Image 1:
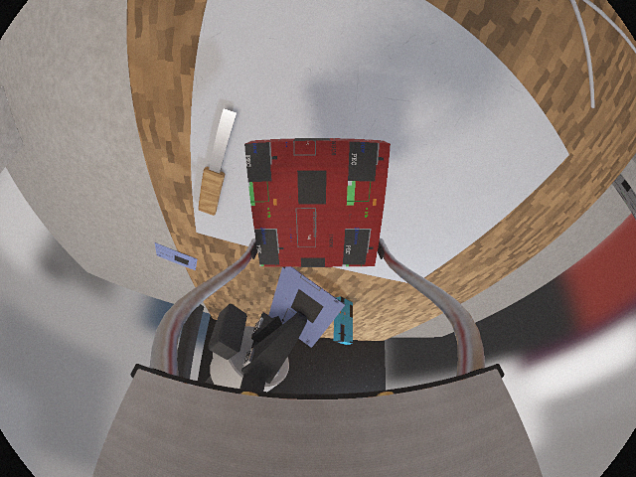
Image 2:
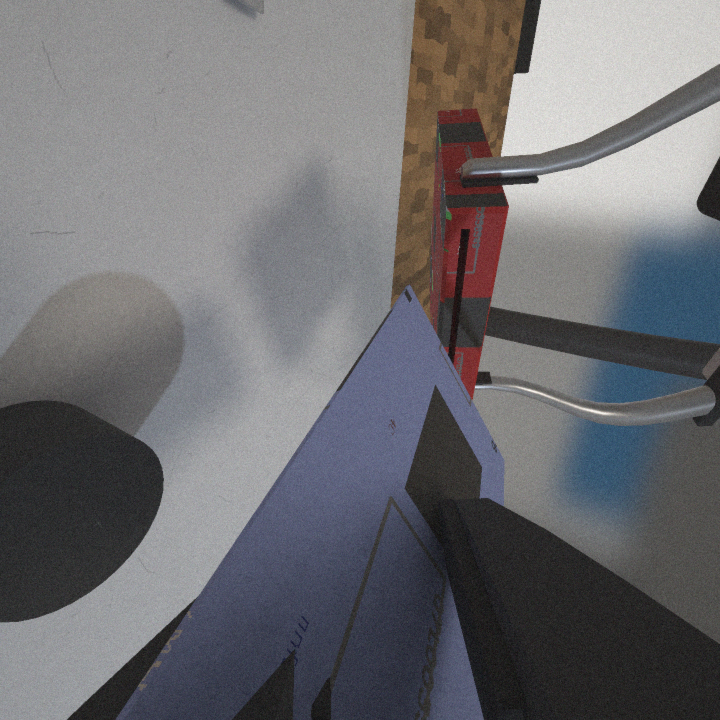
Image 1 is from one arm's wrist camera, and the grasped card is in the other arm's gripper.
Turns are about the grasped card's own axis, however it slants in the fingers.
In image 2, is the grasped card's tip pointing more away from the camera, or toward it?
Away
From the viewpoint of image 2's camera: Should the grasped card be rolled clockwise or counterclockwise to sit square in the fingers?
Clockwise
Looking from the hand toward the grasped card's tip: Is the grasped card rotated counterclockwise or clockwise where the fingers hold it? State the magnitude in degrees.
25.9° counterclockwise
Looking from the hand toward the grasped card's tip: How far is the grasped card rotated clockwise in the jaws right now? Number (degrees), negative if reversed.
-25.9
